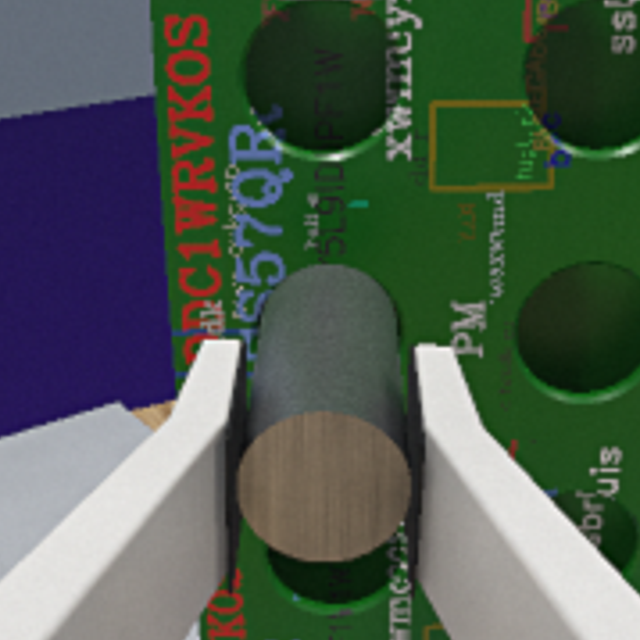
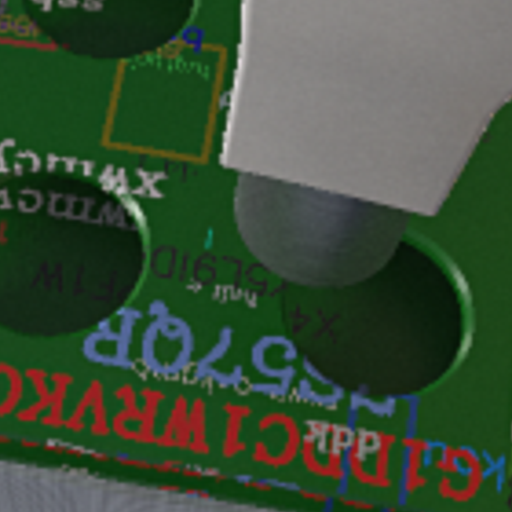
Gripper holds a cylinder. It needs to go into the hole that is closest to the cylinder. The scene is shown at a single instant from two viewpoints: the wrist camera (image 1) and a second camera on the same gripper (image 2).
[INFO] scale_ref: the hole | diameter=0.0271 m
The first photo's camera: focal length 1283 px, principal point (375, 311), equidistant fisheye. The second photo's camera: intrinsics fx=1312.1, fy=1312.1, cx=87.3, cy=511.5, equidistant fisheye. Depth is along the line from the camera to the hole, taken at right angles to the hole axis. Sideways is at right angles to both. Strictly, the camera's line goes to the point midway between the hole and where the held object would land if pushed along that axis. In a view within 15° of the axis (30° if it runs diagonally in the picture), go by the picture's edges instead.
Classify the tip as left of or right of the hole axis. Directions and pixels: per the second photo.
Left
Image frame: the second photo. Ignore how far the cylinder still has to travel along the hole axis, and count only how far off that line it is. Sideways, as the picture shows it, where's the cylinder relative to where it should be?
Too far left
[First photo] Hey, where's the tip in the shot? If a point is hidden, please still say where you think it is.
(328, 327)
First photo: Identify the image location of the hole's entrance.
(328, 339)
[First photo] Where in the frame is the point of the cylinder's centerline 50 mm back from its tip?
(324, 483)
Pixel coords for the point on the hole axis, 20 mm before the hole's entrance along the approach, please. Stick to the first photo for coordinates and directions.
(327, 387)
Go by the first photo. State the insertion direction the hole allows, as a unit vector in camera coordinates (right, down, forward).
[-0.02, -0.39, 0.92]
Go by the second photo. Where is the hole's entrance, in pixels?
(378, 307)
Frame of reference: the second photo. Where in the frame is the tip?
(319, 210)
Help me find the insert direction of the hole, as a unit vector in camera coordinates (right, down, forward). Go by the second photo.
[0.00, 0.25, 0.97]
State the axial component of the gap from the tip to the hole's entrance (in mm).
23.7 mm
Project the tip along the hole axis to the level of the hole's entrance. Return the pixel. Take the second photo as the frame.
(293, 286)
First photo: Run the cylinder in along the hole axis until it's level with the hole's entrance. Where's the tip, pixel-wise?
(330, 274)
